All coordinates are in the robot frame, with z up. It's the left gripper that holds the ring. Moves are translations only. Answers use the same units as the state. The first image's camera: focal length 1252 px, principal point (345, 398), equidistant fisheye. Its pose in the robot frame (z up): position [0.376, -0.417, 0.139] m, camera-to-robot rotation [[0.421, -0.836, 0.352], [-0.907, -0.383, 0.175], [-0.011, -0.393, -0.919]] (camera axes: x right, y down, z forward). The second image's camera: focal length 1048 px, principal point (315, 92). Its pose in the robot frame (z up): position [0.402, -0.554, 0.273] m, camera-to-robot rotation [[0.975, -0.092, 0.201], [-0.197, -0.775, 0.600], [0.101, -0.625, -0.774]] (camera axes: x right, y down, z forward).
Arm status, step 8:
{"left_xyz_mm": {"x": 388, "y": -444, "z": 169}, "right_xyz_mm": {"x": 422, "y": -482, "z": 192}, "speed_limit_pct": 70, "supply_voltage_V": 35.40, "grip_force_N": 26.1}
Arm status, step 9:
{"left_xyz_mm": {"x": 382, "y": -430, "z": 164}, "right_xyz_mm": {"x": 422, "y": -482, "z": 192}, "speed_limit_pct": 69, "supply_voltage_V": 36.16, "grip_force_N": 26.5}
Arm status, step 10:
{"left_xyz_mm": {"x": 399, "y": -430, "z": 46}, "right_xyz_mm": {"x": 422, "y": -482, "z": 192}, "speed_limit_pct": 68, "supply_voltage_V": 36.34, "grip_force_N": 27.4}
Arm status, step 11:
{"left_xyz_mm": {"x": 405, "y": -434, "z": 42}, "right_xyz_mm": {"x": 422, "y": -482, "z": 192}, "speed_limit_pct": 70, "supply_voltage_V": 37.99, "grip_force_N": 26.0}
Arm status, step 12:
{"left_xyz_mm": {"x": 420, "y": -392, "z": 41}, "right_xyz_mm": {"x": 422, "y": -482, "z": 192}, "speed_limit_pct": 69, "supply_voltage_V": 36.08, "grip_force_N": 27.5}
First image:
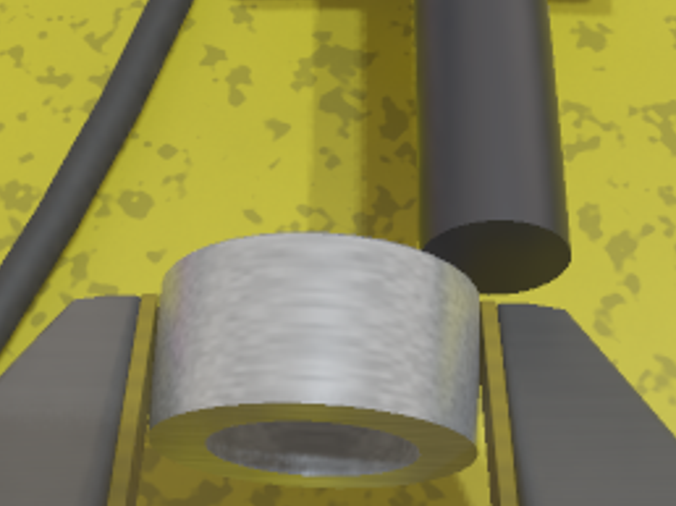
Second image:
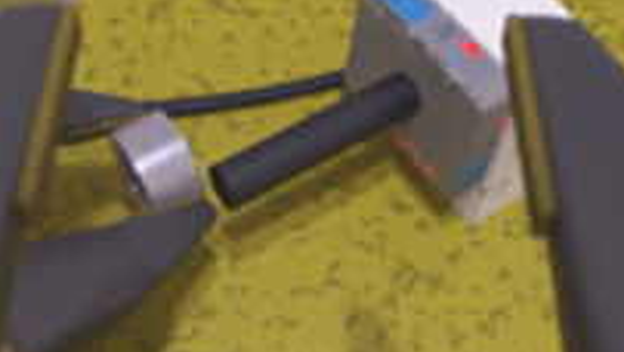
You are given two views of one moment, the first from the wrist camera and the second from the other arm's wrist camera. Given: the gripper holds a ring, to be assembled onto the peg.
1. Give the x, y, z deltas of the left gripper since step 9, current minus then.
{"x": 38, "y": 38, "z": -123}
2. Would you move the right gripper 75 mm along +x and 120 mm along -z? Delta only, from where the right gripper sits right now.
{"x": 75, "y": 0, "z": -120}
